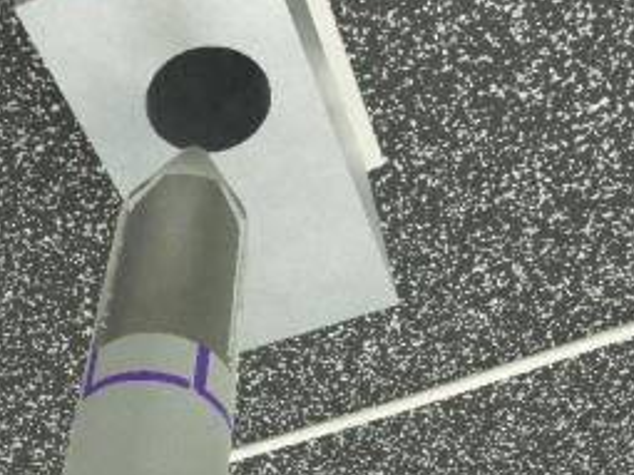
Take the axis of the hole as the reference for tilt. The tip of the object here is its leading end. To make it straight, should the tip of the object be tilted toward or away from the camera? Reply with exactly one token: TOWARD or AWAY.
TOWARD

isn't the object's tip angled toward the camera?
no

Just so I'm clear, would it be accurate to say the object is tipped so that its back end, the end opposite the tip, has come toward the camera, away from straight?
Yes

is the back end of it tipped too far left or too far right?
left

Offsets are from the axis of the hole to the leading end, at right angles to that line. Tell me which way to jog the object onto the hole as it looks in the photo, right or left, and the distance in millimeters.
Right, 3 millimeters

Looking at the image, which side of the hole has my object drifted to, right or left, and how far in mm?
Left, 3 mm

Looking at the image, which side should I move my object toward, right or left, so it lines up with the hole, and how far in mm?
Right, 3 mm
